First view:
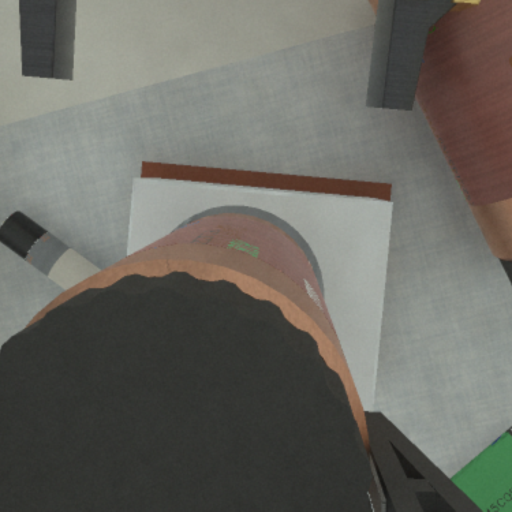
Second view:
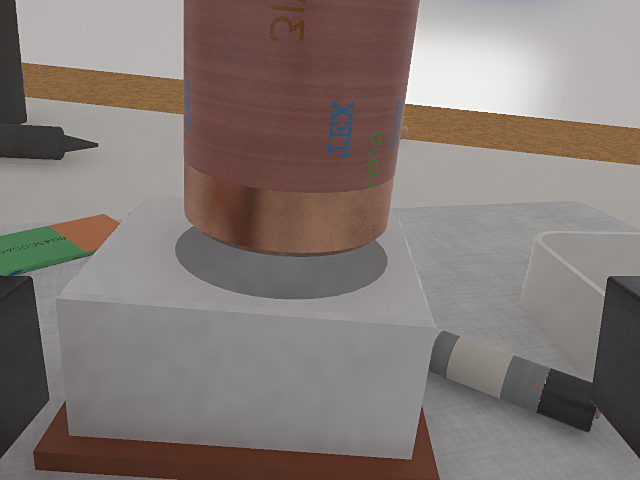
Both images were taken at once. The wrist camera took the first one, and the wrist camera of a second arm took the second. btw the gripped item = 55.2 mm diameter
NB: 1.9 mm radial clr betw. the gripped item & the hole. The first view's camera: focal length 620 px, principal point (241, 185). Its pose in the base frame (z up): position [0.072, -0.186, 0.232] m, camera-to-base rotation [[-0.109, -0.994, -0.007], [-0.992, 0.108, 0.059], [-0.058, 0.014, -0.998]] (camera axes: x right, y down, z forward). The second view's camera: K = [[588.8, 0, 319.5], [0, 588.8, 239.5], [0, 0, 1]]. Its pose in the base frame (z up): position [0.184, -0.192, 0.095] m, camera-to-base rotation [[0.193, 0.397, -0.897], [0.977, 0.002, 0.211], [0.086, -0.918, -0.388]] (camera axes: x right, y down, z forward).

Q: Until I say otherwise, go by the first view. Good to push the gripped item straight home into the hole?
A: Yes. It's lined up and straight, so guide it straight in.
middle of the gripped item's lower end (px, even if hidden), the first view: (231, 299)
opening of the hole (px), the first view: (234, 294)
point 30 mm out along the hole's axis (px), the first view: (227, 314)
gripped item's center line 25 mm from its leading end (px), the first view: (224, 317)
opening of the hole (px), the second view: (282, 248)
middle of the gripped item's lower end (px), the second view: (286, 217)
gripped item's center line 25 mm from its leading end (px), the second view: (293, 127)
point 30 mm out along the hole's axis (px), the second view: (290, 143)
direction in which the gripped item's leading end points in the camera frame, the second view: [-0.09, 0.92, 0.39]
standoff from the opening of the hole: 9.2 mm
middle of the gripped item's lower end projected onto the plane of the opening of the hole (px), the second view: (284, 248)
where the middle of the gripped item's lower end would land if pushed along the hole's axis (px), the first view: (233, 294)
